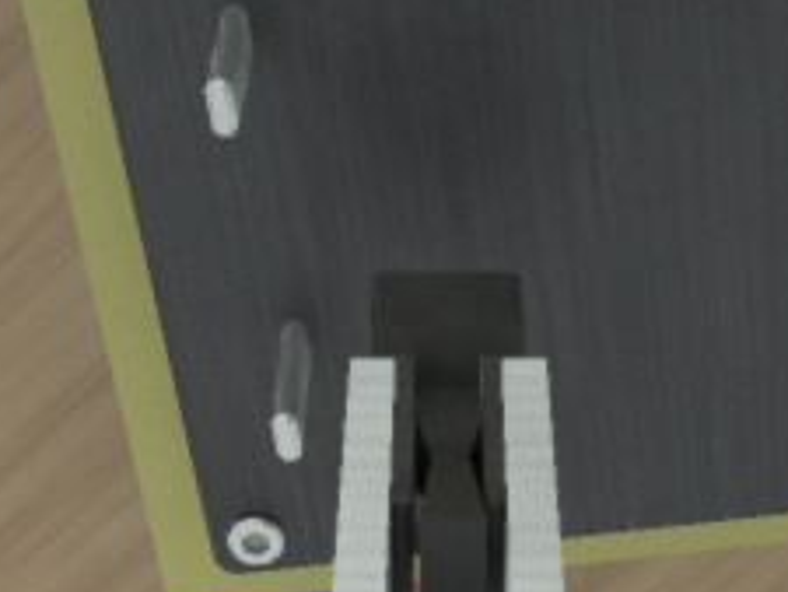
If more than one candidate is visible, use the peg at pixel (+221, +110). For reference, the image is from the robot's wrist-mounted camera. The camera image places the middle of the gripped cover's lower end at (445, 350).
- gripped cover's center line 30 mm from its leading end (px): (450, 523)
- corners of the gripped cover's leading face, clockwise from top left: (372, 269), (519, 270), (515, 427), (374, 427)
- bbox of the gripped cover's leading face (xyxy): [372, 269, 519, 427]
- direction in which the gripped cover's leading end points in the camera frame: [-0.01, -0.51, 0.86]
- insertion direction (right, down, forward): [-0.01, -0.54, 0.84]
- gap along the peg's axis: 4.1 mm
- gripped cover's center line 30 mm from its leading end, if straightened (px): (448, 533)
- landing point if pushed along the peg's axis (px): (445, 328)
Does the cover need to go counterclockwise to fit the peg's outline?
Yes
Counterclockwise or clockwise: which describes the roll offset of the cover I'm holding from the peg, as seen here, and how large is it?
Clockwise, 8°.
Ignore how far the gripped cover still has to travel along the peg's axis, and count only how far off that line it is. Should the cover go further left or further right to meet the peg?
left
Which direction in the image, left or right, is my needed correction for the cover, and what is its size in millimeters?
Left, 21.9 mm
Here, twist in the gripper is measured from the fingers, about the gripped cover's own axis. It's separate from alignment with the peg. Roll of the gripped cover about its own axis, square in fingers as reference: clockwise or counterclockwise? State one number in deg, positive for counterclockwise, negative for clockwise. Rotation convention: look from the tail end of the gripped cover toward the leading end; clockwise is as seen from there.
0
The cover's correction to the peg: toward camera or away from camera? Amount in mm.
Toward camera, 19.9 mm.
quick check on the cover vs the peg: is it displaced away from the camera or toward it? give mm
away from the camera, 19.9 mm
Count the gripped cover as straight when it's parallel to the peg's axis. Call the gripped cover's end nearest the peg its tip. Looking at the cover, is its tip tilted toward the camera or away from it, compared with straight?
away
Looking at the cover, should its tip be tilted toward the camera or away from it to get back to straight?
toward
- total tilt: 2 degrees
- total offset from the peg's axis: 29.5 mm
